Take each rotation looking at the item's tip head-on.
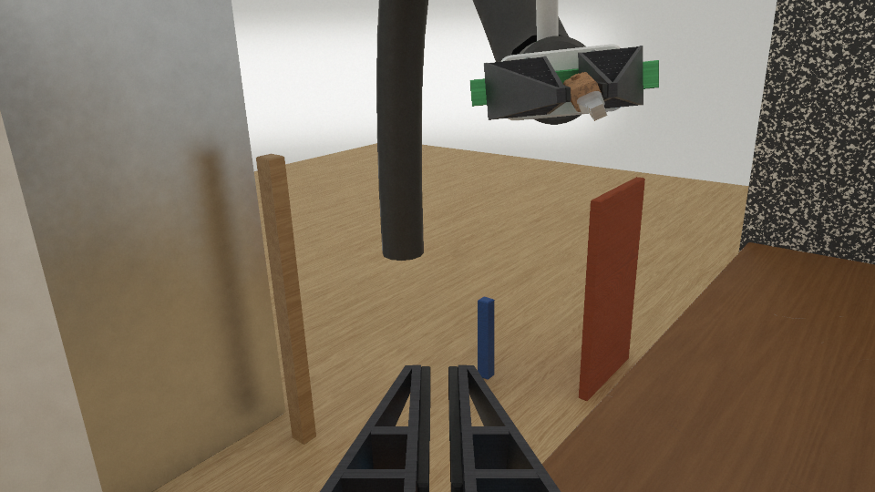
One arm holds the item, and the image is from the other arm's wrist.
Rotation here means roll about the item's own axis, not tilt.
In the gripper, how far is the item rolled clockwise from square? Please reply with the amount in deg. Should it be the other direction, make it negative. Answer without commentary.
-19
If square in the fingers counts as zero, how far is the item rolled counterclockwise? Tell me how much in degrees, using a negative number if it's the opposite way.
19
